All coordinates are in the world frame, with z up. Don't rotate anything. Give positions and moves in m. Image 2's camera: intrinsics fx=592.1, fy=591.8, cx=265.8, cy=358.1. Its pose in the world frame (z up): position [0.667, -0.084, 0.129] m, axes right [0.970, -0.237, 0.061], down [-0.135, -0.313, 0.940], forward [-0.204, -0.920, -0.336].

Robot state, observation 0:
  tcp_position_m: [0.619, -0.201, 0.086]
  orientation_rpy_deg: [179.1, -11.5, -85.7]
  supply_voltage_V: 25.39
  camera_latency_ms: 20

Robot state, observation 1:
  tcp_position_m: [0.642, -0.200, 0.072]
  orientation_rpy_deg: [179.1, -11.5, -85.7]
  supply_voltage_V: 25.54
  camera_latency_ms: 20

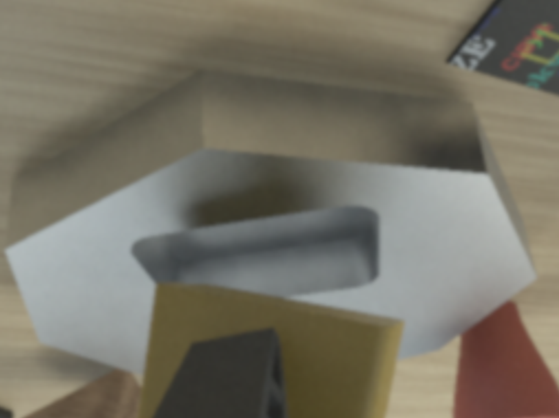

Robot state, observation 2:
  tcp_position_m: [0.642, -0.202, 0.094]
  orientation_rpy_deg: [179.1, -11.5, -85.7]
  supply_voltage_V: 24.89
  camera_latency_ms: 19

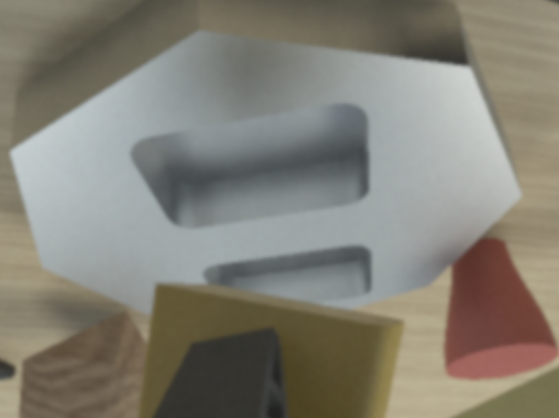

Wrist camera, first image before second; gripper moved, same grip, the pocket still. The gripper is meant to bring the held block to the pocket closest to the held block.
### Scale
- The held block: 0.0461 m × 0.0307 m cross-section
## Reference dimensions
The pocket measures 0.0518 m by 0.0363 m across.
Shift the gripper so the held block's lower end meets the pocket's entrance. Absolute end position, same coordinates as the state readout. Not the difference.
[0.637, -0.207, 0.058]
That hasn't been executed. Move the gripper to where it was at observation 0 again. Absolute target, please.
[0.619, -0.201, 0.086]
